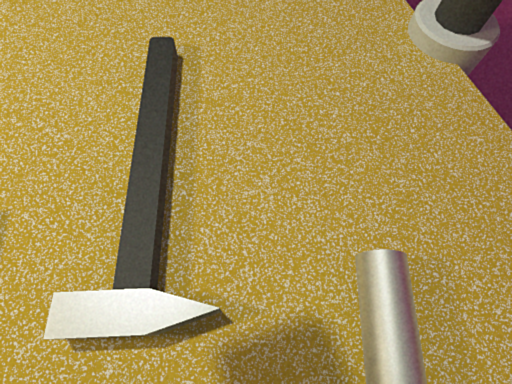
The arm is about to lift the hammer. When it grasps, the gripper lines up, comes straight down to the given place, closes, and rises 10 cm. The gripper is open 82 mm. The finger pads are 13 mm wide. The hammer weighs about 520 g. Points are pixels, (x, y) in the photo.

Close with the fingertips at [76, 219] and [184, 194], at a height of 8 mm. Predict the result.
It swings in the fingers, since they grip too far from its center of mass.
